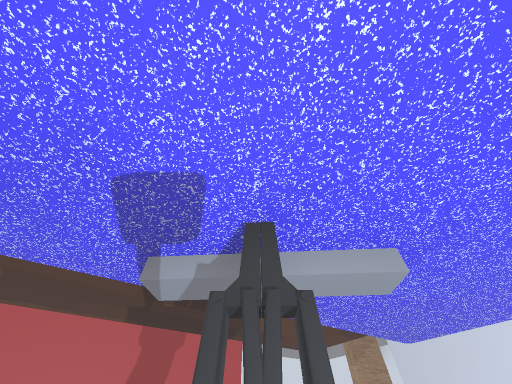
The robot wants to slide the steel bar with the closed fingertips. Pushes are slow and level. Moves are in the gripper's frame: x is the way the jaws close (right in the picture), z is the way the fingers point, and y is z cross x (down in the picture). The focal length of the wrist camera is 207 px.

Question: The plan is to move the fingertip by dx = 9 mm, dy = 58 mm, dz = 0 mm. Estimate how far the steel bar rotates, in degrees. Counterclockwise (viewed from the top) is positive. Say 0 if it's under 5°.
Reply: 0
